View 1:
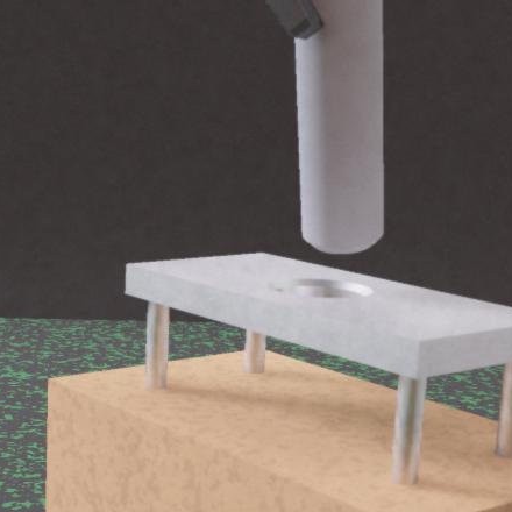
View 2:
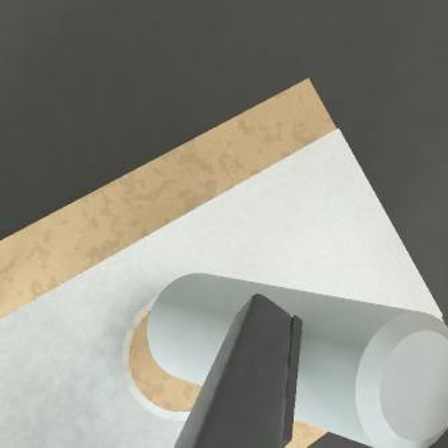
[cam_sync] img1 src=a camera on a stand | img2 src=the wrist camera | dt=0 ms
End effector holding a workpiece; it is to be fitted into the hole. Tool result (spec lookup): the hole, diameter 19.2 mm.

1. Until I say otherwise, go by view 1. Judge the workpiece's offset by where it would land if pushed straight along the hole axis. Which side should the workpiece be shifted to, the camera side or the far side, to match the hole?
The camera side, 3 mm.

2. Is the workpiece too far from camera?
Yes

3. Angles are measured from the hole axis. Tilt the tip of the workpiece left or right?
Left

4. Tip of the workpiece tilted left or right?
Right

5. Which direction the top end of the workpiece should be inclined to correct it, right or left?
It should be inclined to the right.

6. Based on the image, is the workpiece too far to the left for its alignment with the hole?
No

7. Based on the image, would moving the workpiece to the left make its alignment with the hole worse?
No

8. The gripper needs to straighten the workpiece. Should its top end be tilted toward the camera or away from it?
away

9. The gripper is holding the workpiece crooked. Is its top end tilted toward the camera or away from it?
toward
